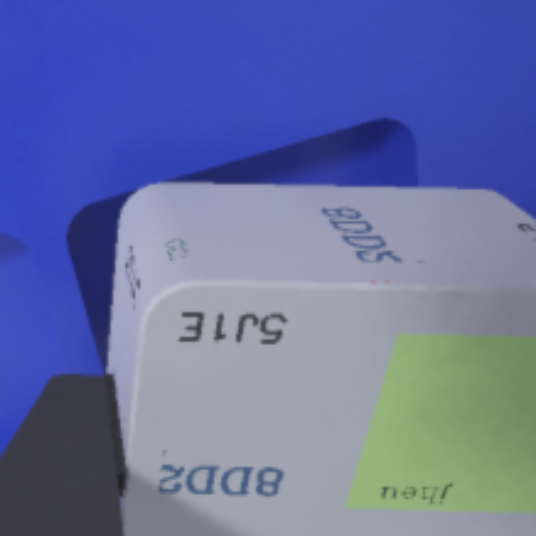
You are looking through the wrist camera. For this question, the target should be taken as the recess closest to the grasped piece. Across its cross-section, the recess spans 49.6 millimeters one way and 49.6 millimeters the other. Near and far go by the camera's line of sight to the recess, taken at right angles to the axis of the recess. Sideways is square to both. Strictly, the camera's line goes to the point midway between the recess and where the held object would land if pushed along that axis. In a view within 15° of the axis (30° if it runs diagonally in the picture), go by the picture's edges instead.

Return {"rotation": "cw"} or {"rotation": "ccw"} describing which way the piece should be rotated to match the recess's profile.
{"rotation": "ccw"}
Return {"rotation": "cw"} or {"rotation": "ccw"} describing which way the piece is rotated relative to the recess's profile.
{"rotation": "cw"}
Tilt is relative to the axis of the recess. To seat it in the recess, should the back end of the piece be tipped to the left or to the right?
right
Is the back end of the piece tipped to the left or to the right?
left
